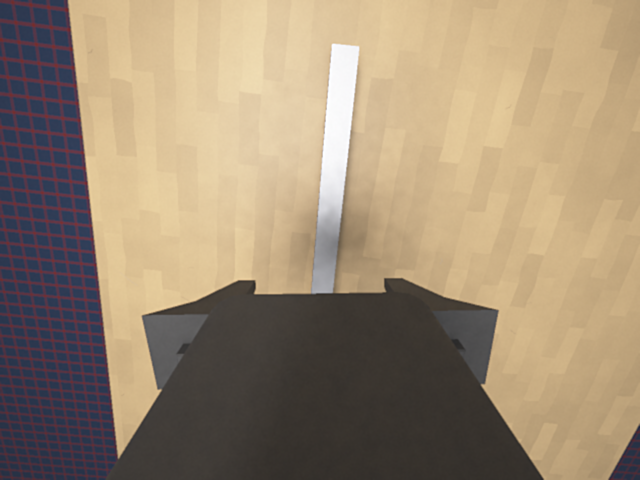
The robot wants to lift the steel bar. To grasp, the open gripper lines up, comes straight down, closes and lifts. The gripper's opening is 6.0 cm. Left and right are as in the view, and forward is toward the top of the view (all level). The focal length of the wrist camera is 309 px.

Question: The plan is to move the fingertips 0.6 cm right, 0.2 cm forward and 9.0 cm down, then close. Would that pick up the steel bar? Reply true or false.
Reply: true

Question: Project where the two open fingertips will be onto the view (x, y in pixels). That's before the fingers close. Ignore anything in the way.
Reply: (286, 227) and (367, 226)

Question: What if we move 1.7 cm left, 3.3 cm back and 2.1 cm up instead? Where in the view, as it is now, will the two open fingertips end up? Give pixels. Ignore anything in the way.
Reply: (213, 373) and (350, 371)

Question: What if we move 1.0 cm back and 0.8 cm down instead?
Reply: (260, 293) and (379, 292)

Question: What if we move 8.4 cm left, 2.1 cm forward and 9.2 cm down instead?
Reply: (163, 202) and (245, 201)

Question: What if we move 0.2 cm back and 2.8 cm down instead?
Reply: (265, 265) and (373, 263)

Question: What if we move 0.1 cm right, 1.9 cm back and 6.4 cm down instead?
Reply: (277, 267) and (365, 265)

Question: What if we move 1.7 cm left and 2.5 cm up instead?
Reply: (200, 313) and (354, 311)

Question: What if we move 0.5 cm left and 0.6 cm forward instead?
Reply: (243, 270) and (373, 269)

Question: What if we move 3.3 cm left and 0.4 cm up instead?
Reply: (181, 288) and (313, 286)
